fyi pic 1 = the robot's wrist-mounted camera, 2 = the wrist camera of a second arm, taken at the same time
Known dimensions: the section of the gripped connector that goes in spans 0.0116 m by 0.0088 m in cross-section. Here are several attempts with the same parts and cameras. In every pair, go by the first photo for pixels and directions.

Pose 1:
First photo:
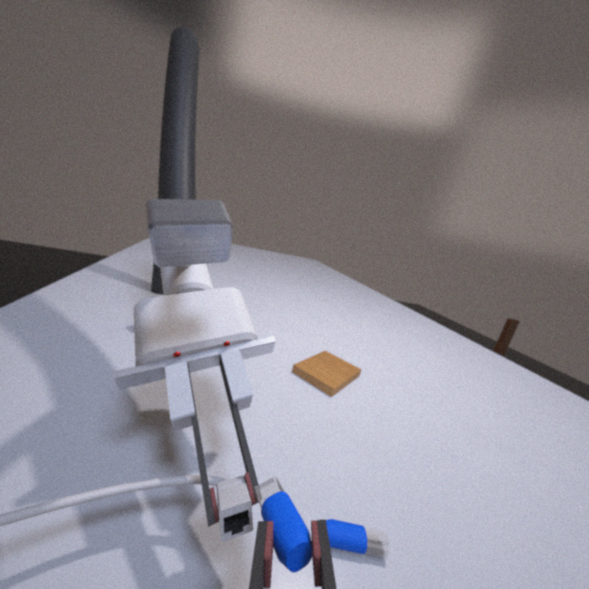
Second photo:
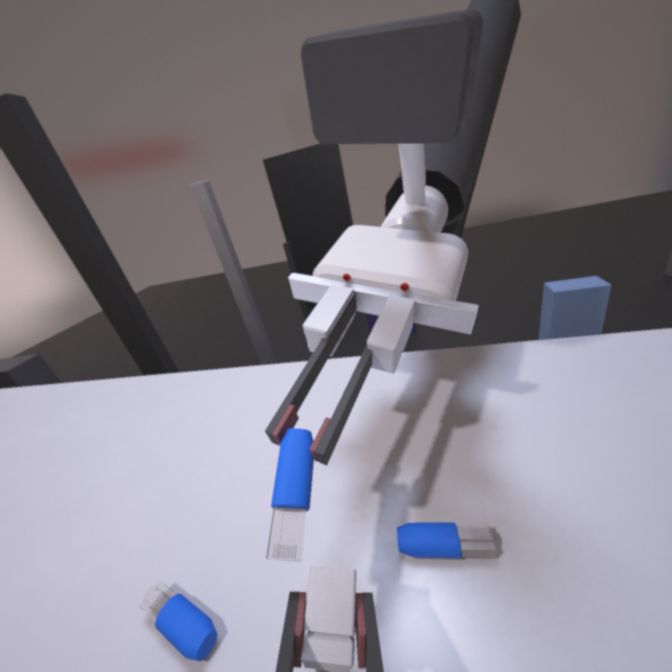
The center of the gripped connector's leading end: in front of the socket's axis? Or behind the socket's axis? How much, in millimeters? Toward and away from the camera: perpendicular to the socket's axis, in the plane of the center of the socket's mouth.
8 mm in front
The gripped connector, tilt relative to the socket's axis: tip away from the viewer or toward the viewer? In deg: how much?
1° away

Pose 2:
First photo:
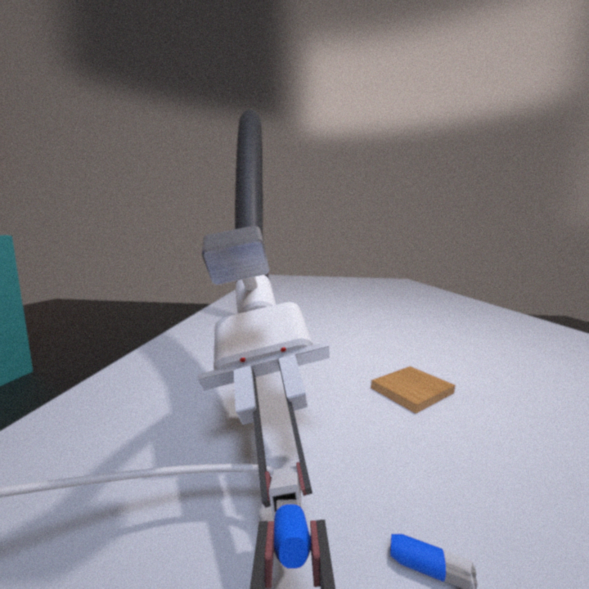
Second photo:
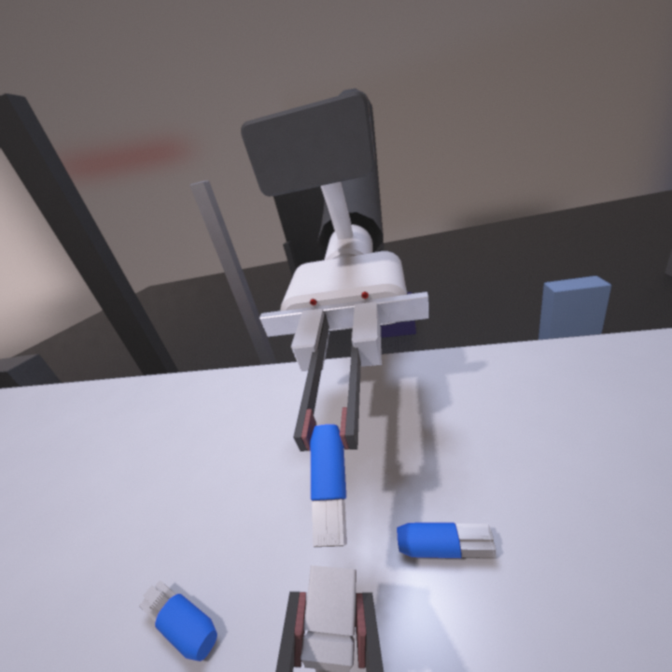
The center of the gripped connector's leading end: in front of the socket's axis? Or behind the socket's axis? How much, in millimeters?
1 mm in front
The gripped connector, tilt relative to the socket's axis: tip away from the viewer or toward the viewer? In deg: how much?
11° away

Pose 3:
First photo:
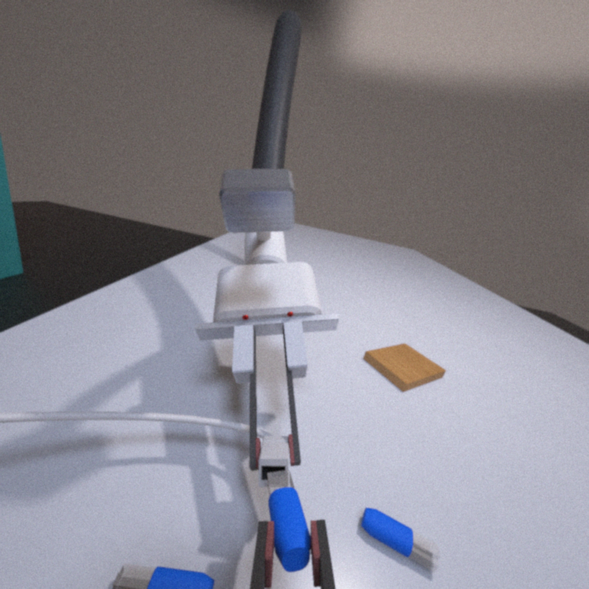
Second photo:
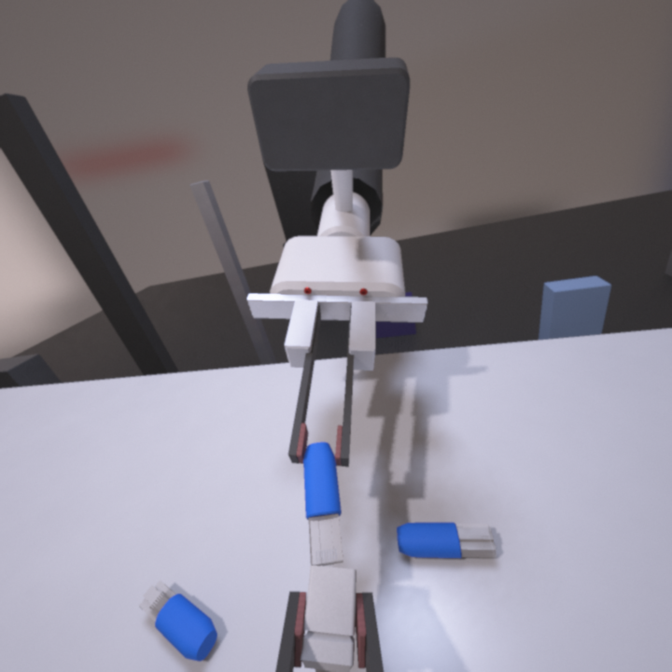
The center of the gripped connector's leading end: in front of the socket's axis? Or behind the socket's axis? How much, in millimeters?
1 mm behind

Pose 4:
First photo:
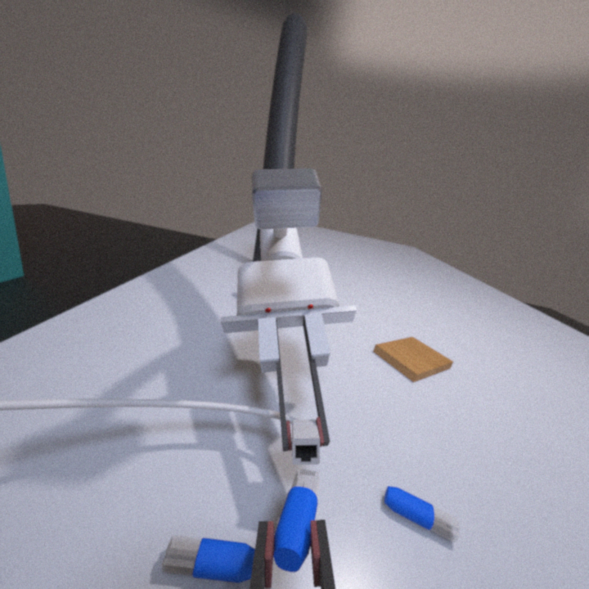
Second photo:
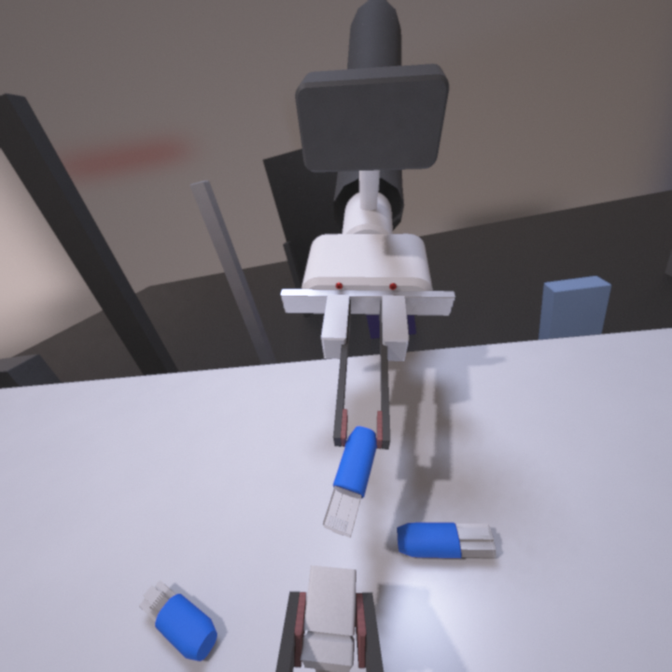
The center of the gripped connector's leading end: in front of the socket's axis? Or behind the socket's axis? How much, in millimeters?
6 mm behind
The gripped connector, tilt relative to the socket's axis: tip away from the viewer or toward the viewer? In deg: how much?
0°
